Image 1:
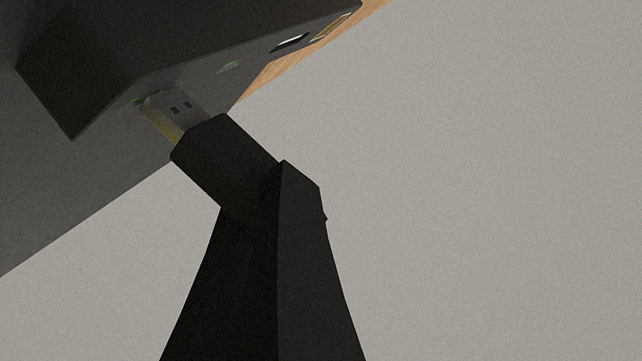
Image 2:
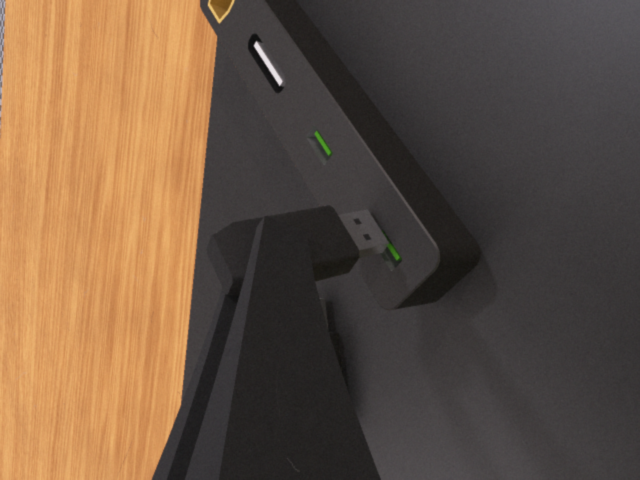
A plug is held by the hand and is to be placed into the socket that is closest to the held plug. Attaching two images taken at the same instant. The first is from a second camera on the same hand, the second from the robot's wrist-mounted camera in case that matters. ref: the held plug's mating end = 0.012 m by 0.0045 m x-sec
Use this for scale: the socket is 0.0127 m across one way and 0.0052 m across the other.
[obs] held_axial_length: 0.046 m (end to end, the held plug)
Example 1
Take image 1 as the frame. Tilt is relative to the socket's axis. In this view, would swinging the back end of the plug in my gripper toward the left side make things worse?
No

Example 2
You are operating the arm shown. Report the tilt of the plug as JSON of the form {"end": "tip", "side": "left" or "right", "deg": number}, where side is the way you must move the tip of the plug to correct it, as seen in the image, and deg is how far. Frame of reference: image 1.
{"end": "tip", "side": "right", "deg": 10}

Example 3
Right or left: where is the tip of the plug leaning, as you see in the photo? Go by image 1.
left

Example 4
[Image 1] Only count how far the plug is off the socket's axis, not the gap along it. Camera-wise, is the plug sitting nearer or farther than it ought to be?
farther

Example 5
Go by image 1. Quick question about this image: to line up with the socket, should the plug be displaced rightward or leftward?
It should be displaced leftward.

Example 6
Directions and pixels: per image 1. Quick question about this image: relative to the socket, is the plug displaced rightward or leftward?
It's displaced rightward.

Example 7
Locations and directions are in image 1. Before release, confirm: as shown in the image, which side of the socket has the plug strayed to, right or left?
Right

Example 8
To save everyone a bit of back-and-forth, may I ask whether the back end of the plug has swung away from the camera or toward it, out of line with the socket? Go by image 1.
Toward

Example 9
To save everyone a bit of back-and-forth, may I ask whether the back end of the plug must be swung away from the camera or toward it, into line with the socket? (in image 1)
Away
